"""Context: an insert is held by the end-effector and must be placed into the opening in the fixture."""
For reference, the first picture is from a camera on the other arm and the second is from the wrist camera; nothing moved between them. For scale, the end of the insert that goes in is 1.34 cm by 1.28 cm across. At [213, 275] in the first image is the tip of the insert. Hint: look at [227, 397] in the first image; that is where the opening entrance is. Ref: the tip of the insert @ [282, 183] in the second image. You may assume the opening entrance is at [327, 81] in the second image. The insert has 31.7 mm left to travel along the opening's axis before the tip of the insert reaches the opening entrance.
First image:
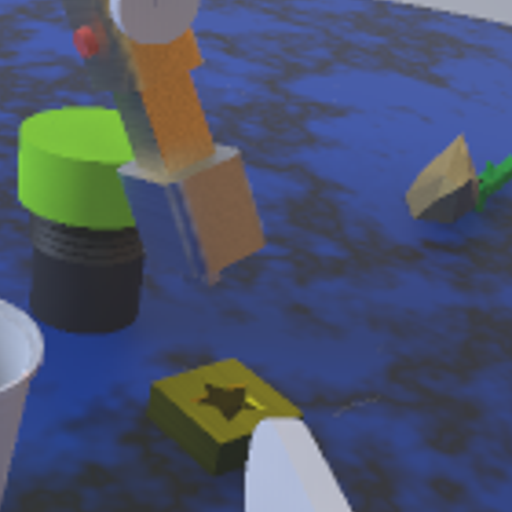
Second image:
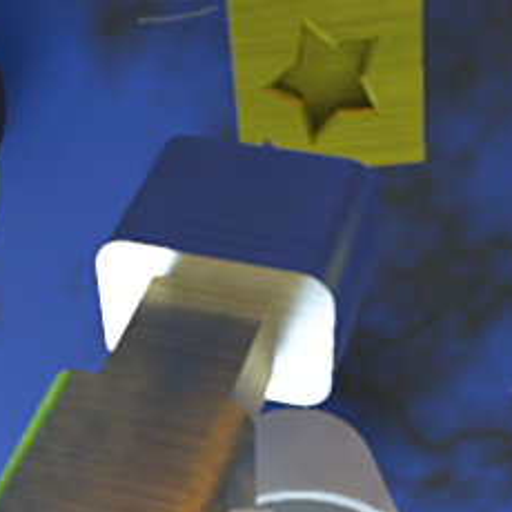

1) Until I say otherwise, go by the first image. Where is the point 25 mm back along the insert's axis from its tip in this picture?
[181, 176]
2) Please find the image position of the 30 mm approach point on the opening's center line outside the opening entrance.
[246, 291]
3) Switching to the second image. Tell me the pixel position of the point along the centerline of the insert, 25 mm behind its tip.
[224, 304]
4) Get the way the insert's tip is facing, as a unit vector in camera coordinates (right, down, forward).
[0.33, -0.75, 0.58]
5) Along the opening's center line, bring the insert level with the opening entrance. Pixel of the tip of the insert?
[281, 117]
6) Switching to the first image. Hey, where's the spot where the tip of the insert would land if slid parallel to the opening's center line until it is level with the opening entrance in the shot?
[195, 387]
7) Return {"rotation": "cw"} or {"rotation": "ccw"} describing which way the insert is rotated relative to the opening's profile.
{"rotation": "cw"}
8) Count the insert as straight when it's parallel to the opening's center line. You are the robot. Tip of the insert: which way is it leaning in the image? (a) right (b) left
a
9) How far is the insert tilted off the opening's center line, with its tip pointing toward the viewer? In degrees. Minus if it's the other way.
+2
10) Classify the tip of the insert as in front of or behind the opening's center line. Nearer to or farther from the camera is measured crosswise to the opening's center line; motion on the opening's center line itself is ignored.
behind
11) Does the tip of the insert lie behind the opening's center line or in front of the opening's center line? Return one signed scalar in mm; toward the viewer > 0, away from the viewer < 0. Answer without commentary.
-2.2
